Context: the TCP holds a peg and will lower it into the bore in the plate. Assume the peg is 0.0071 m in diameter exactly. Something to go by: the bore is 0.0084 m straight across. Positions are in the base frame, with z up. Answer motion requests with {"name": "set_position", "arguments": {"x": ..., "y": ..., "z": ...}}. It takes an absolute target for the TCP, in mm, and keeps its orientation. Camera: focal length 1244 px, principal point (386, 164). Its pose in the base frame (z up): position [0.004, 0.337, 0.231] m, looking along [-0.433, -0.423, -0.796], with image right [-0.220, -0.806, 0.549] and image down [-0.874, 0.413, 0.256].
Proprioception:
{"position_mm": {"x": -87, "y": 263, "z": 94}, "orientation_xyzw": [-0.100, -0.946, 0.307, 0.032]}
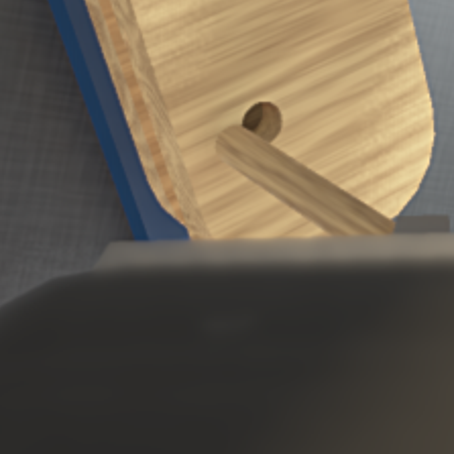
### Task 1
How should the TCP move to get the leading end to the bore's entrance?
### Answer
{"name": "set_position", "arguments": {"x": -87, "y": 255, "z": 91}}
